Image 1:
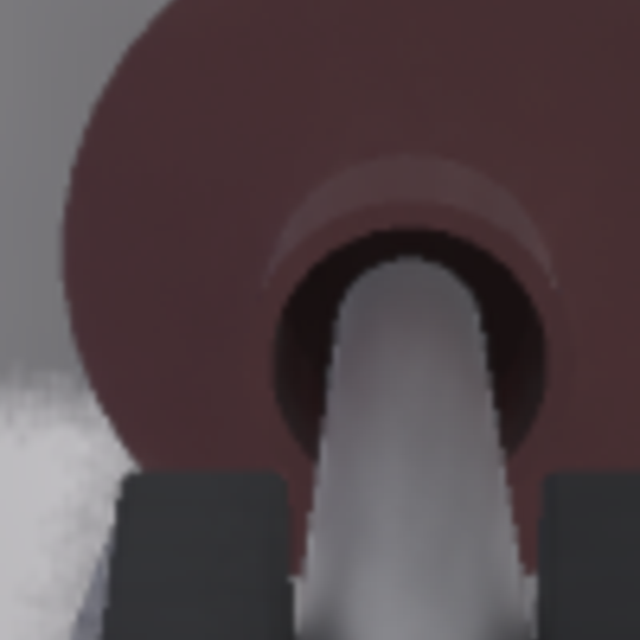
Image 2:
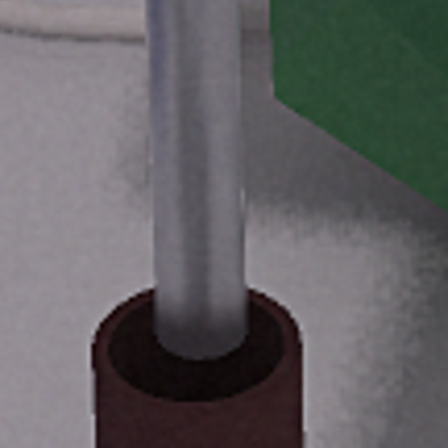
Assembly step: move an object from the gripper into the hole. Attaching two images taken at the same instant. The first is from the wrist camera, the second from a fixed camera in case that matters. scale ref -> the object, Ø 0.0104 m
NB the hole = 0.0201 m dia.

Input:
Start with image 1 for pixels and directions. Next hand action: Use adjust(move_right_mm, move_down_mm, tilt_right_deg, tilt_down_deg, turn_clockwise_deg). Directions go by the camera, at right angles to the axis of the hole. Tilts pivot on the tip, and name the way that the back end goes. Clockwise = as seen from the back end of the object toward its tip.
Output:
adjust(0.1, 2.5, 0, 0, 0)
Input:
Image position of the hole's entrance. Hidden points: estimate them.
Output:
[409, 364]
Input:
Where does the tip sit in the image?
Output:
[408, 330]
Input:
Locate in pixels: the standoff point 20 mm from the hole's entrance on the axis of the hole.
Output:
[409, 420]
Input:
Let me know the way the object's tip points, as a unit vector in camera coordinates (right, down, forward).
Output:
[0.00, -0.13, 0.99]
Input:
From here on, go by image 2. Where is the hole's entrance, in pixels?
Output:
[196, 345]
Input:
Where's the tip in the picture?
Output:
[201, 330]
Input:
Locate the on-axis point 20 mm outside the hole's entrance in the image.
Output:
[191, 199]
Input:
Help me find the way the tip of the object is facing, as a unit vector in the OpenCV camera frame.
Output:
[0.00, 0.89, 0.45]
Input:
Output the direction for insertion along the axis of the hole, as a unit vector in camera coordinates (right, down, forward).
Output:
[0.01, 0.90, 0.44]
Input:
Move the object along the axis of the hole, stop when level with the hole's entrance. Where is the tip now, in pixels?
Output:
[201, 331]
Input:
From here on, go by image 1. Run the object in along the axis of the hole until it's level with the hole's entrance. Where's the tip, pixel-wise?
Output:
[408, 329]
